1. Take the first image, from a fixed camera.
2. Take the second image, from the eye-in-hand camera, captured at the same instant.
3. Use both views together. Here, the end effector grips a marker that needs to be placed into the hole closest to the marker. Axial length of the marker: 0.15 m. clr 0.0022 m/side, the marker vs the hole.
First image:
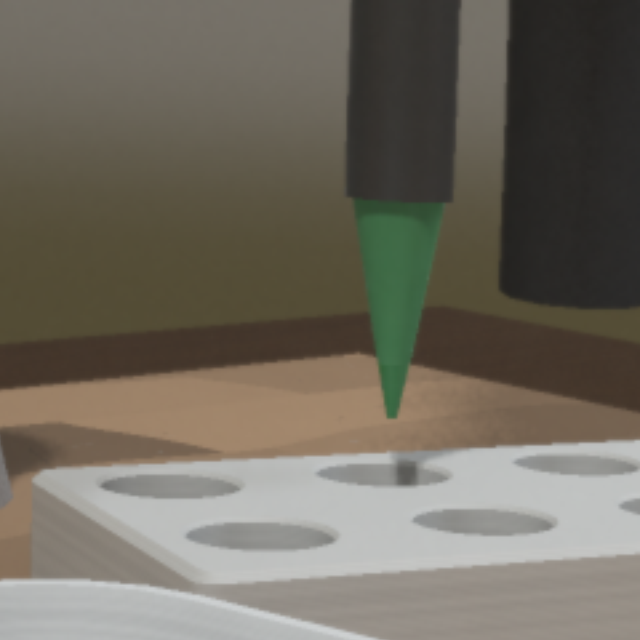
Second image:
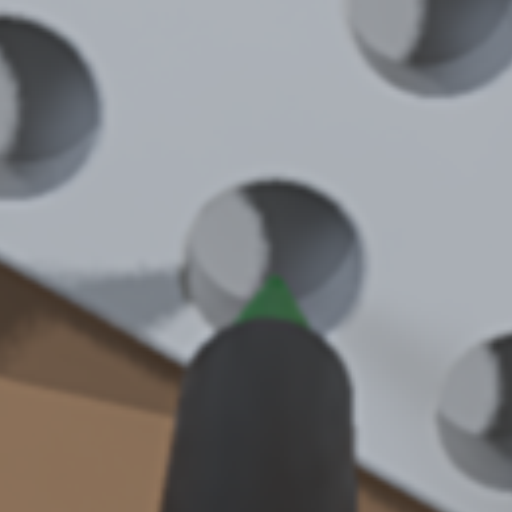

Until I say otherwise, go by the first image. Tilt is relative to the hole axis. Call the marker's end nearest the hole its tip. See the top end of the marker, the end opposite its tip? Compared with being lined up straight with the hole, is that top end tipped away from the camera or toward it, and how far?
Away from the camera, 3 degrees.
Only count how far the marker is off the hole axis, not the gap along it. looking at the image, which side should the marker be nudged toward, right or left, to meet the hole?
left
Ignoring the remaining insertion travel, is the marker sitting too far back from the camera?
No.
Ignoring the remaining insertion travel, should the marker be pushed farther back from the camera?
Yes.
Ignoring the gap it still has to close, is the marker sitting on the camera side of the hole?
Yes
